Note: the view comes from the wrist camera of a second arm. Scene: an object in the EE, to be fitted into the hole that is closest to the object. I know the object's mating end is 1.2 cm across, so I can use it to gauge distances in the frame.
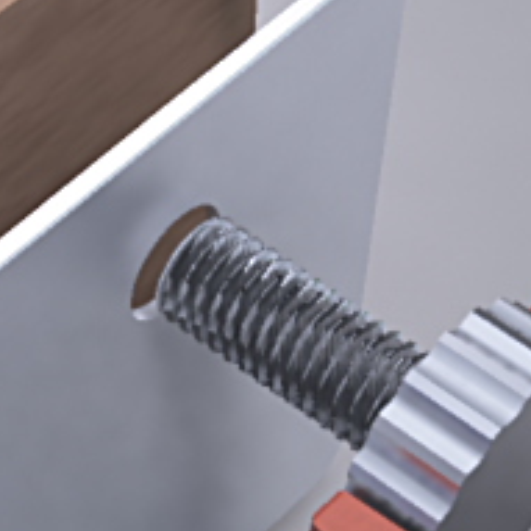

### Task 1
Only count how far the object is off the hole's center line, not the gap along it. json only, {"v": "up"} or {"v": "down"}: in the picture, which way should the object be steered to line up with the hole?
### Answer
{"v": "down"}
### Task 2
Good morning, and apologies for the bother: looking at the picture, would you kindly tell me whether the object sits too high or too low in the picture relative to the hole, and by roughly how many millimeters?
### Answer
Too high, by 0.7 mm
